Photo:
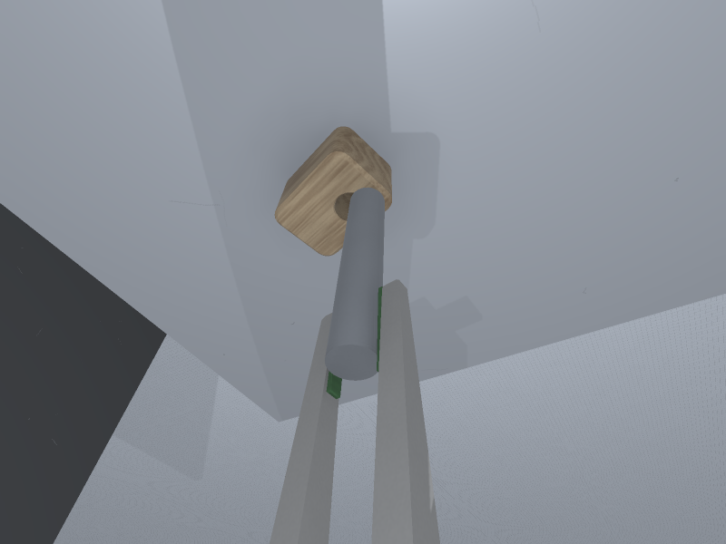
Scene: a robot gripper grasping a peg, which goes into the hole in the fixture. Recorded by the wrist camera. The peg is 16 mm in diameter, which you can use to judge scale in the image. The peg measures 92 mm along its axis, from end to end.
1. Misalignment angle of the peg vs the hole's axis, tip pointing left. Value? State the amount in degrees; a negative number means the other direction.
-1
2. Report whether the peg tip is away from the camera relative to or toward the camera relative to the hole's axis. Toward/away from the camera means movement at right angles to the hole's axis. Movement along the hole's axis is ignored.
Toward
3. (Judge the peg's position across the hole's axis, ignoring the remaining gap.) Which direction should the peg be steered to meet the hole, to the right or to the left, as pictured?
It should be steered to the left.
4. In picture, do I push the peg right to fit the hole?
No
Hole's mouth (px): (351,208)
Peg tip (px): (367,203)
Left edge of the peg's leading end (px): (350,201)
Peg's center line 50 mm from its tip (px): (361,271)
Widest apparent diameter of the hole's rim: 34 px
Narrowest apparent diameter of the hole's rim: 29 px
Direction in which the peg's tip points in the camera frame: [0.06, -0.63, 0.77]
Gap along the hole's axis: 6.8 mm
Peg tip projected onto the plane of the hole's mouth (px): (367,195)
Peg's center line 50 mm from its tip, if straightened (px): (362,273)
